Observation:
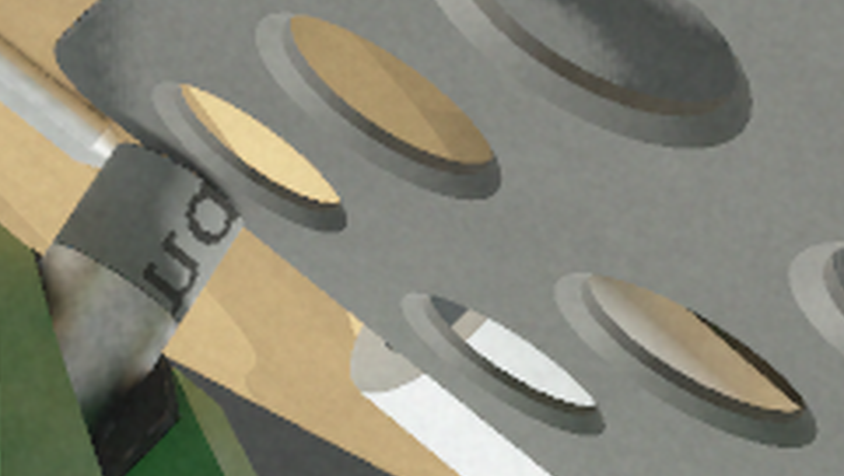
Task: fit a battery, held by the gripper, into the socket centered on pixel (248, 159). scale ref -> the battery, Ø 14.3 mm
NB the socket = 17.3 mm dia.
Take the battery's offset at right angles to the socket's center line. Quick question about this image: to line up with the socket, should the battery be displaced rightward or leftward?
It should be displaced rightward.
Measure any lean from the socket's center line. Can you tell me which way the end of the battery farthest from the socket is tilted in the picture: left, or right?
Right
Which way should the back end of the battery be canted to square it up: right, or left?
It should be canted left.
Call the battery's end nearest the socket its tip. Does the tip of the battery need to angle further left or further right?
Further right
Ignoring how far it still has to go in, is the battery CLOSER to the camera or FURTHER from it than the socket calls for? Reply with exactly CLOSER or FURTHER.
FURTHER
